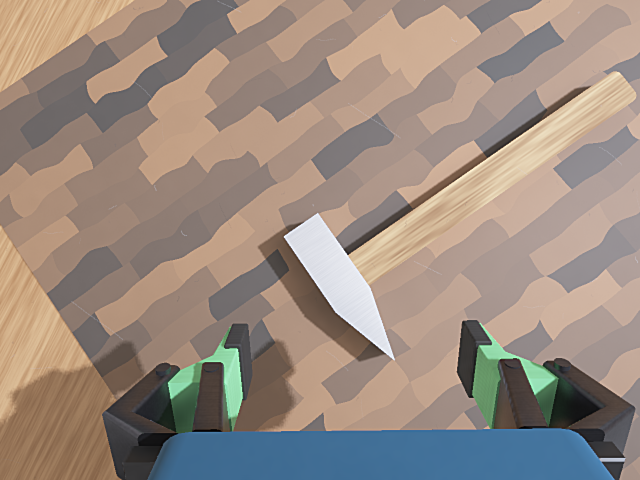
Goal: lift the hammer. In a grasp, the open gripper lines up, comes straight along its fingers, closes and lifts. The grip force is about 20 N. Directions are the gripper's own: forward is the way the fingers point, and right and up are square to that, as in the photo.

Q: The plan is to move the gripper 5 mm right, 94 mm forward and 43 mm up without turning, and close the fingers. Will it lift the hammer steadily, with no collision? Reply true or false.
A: false

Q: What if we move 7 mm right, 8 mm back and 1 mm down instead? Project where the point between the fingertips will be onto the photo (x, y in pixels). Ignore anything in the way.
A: (375, 361)

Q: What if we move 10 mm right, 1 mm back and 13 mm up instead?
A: (381, 319)

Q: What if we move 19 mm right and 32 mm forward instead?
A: (391, 306)

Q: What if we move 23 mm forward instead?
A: (350, 317)

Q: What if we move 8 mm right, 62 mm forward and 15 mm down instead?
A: (360, 305)

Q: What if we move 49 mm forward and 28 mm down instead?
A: (347, 340)

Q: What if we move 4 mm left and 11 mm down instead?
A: (344, 373)

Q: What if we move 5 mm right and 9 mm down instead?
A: (368, 367)
